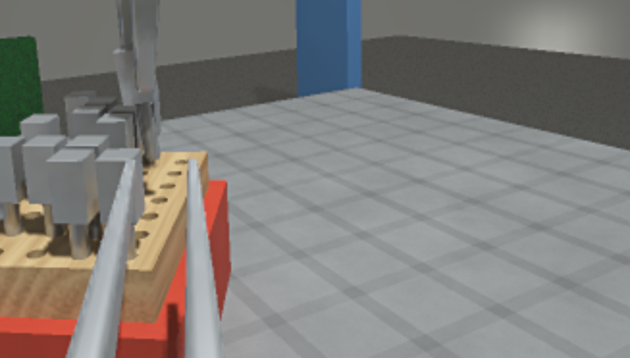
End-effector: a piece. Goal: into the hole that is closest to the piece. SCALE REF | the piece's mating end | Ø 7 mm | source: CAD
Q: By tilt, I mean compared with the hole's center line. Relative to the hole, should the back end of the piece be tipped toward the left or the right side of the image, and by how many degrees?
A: Toward the right side, 7 degrees

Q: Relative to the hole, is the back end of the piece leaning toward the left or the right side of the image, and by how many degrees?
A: Toward the left side, 7 degrees

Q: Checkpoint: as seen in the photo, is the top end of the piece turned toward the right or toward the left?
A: left
